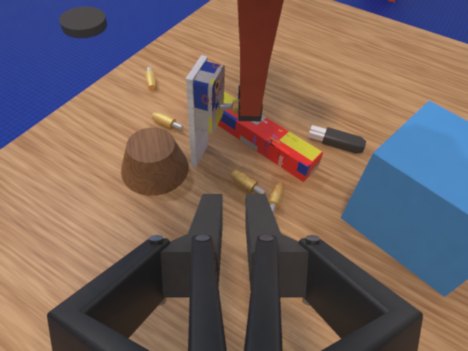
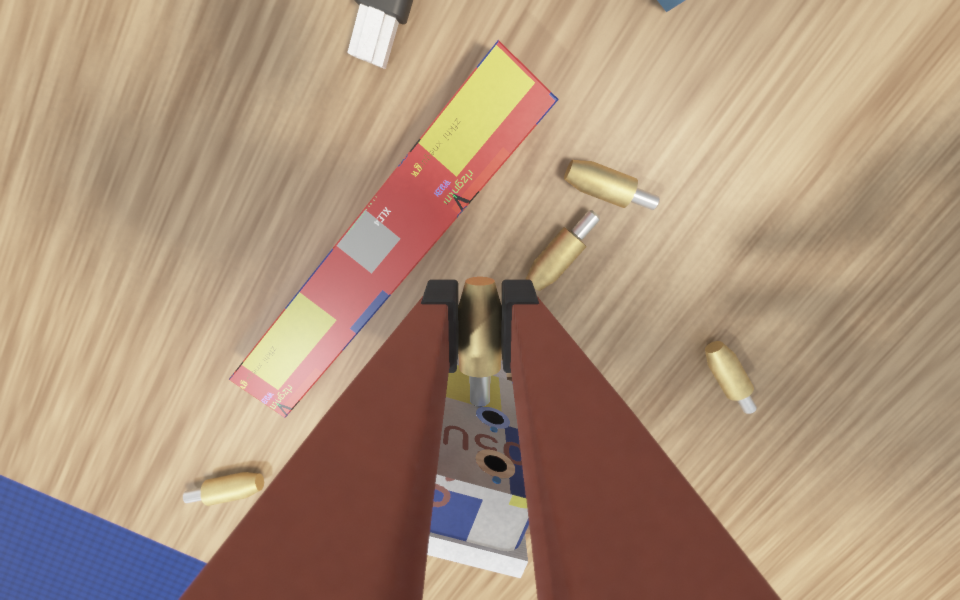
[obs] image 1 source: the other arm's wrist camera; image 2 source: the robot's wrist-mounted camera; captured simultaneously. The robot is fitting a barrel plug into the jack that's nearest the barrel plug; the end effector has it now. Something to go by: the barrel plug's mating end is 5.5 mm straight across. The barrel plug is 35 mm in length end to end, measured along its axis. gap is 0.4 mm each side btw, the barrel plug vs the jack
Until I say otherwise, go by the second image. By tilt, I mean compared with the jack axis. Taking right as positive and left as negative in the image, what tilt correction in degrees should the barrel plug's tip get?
-17.5°
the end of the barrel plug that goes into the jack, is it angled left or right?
right
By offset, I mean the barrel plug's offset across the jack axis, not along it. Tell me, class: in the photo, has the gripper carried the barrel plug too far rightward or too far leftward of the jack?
It has carried it too far leftward.
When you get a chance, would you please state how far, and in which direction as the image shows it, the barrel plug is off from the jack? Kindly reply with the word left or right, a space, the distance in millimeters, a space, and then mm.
left 4.6 mm
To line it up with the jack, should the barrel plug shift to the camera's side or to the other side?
the camera's side
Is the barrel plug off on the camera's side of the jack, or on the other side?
the other side
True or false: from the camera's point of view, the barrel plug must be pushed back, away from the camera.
False
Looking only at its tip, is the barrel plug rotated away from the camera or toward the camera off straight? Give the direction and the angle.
Away from the camera, 5.2°
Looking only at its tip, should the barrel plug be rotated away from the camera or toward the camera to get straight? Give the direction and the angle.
Toward the camera, 5.2°
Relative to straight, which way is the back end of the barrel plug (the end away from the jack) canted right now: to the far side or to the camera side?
Camera side
